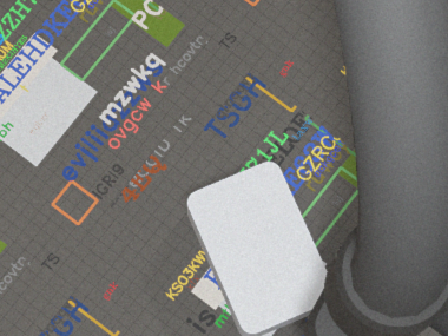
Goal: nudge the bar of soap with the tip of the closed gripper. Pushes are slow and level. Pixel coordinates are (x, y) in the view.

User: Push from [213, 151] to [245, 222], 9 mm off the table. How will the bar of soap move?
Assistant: It slides along with almost no turn.
